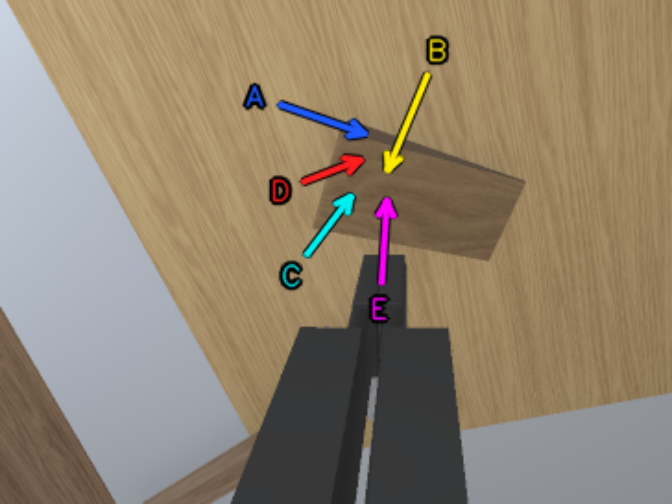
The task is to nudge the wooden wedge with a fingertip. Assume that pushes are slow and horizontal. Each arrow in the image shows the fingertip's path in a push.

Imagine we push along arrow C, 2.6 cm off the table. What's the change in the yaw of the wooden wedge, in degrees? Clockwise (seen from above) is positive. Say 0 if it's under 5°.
24

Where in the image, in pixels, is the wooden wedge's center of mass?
(398, 192)
